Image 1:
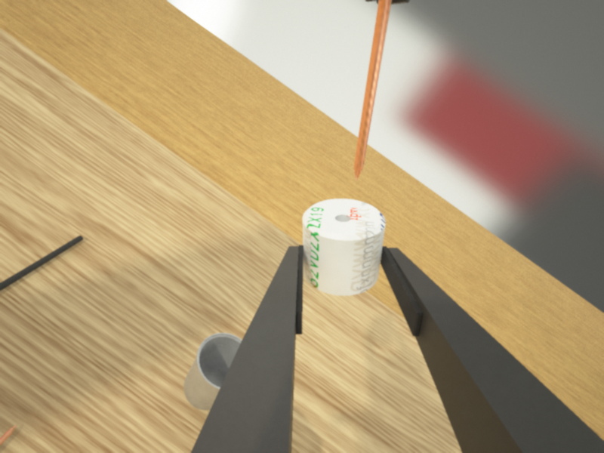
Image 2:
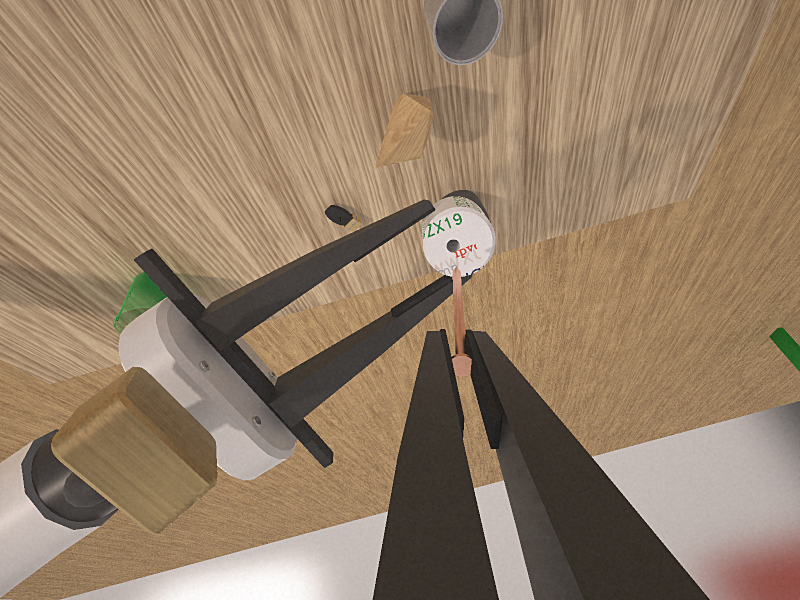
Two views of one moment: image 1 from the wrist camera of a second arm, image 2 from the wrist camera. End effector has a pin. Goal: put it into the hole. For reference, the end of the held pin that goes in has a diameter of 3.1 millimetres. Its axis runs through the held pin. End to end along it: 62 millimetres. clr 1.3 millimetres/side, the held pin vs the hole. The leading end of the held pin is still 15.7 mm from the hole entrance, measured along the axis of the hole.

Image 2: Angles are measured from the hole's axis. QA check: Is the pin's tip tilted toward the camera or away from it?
The tip is tilted 5° toward the camera.
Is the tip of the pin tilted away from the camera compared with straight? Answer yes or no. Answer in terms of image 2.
no
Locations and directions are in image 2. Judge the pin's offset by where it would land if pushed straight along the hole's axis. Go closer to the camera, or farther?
Closer.
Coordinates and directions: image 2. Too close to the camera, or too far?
Too far.
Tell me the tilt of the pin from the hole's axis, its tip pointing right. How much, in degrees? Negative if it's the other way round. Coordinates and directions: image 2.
5
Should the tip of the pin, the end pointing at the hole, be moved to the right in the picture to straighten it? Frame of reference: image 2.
No
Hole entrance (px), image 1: (342, 218)
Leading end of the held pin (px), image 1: (356, 179)
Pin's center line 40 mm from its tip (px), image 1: (378, 42)
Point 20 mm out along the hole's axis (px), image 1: (346, 165)
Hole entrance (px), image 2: (453, 245)
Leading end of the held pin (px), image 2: (456, 267)
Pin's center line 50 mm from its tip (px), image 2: (460, 340)
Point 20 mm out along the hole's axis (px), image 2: (457, 260)
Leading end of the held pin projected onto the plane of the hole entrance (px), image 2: (453, 255)
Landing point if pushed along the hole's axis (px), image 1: (353, 220)
